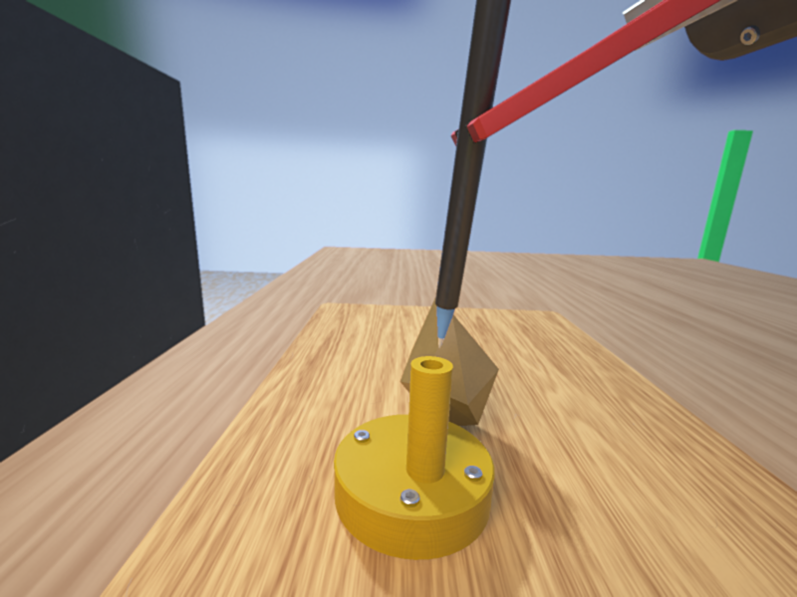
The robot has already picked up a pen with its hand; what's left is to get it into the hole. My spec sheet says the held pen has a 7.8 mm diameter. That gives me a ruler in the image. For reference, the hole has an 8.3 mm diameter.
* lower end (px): (439, 347)
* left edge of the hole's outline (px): (420, 363)
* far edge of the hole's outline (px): (432, 360)
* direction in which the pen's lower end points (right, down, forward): [-0.06, 0.85, 0.52]
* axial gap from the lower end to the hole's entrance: 6.5 mm
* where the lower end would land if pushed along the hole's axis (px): (438, 364)
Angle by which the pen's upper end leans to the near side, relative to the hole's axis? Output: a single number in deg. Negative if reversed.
14.9
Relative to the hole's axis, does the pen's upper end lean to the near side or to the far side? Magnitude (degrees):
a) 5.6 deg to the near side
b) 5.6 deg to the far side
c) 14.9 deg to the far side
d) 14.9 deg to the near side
d
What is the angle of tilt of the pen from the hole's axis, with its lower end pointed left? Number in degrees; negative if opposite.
3.8
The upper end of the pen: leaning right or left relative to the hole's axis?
right
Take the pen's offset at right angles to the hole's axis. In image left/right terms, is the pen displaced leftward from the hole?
No
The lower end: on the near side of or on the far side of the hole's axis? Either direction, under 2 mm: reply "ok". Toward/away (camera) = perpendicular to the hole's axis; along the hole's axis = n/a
ok
